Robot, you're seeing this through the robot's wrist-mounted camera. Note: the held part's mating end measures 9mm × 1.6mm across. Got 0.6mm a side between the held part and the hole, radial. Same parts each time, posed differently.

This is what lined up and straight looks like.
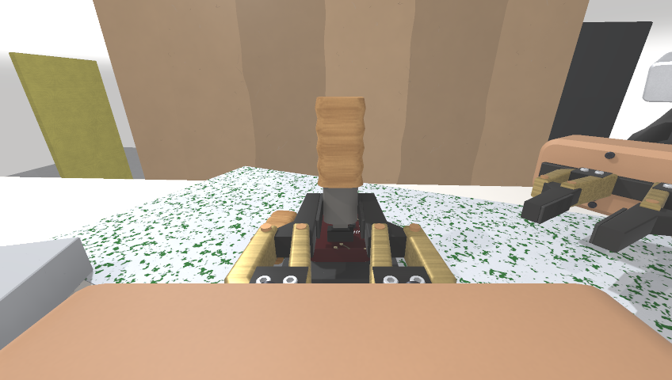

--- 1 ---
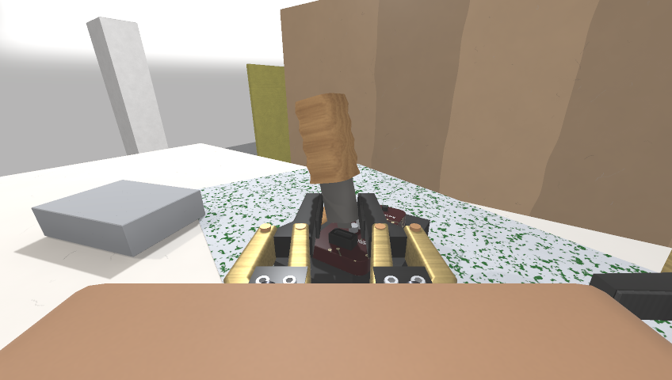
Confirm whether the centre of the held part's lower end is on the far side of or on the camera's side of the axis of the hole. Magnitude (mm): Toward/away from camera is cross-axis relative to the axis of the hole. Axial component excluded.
far side, 2.3 mm
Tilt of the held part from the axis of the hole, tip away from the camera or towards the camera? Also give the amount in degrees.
towards, 9°
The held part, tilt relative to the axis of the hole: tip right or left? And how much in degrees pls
right, 11°
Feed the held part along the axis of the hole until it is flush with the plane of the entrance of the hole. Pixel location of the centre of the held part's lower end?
(344, 231)

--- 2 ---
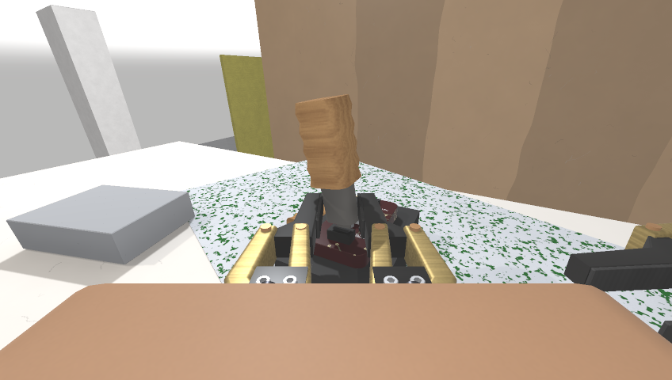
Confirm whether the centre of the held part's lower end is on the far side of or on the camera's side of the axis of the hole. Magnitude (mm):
camera's side, 1.0 mm
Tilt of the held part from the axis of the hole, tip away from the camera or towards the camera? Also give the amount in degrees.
towards, 2°
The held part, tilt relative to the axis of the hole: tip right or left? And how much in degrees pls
right, 8°
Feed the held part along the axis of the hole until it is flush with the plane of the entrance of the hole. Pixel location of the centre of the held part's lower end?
(344, 230)

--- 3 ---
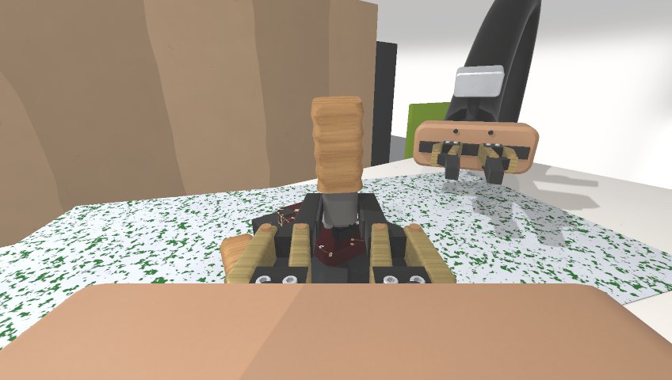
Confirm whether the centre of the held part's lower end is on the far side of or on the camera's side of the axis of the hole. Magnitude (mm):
camera's side, 2.3 mm
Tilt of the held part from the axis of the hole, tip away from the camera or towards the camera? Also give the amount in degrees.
away, 7°
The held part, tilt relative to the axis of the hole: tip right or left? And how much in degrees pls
right, 2°
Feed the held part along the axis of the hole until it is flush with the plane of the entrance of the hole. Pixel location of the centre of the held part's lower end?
(341, 228)
